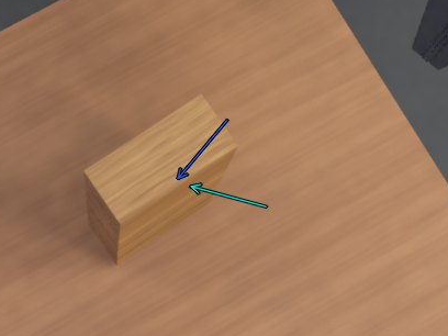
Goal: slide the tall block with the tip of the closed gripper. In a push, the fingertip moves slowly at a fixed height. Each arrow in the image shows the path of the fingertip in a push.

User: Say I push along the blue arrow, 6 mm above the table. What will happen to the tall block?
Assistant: It slides along with almost no turn.
